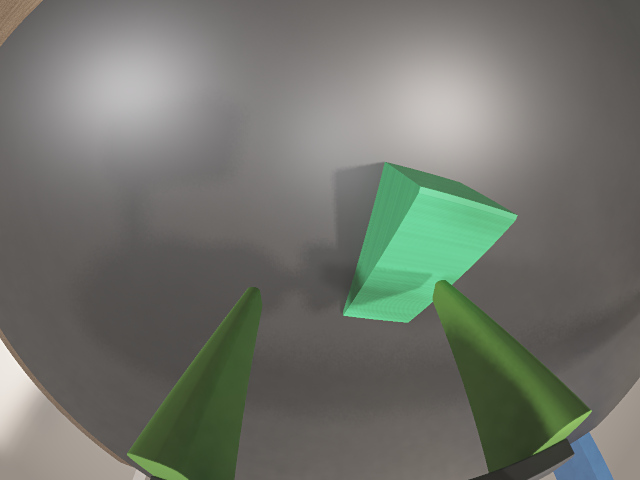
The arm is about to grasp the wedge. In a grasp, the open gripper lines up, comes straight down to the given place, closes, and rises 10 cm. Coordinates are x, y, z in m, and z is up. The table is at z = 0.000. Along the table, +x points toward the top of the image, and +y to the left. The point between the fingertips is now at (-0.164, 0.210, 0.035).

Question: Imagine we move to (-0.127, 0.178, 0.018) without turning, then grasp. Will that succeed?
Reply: Yes

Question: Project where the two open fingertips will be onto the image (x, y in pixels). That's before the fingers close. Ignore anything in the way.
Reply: (339, 196) and (493, 198)

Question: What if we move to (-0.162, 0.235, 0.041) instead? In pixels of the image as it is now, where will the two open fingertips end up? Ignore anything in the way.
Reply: (198, 298) and (379, 297)

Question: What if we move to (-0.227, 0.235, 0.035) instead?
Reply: (232, 383) and (361, 384)
